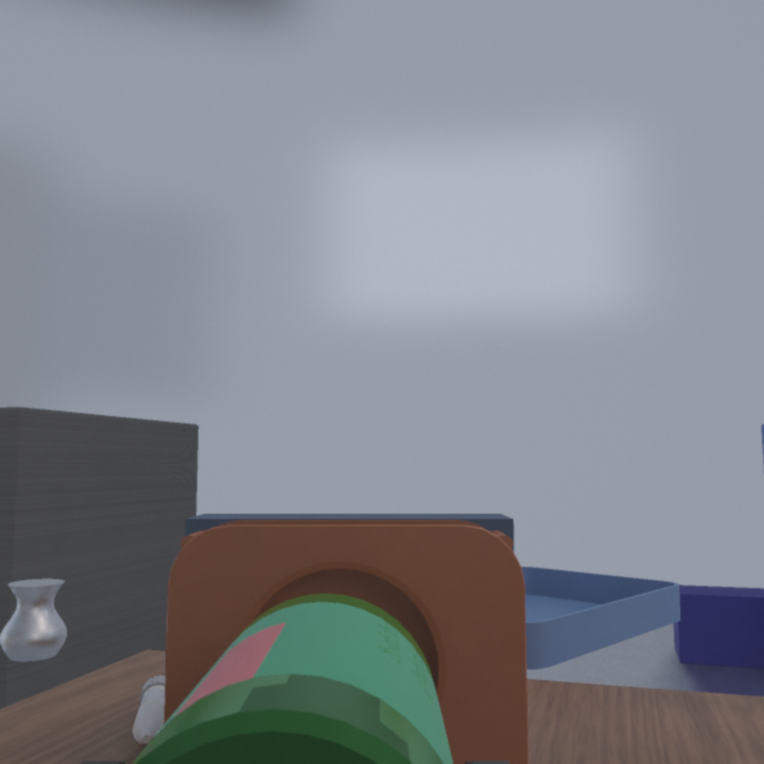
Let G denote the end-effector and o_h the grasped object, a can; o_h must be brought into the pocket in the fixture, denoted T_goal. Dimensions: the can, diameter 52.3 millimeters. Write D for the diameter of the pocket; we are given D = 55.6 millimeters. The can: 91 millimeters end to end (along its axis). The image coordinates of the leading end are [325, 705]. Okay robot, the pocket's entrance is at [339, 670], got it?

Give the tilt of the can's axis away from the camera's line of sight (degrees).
17
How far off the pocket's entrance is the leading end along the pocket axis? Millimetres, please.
Hard to tell when looking along the axis: probably 14 to 38 mm. A look from the side would help.
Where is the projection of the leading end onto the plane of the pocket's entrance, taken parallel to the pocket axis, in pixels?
[333, 669]
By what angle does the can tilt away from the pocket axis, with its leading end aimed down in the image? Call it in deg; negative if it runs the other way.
0
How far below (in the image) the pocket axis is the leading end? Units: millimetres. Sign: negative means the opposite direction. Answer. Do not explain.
-0.5
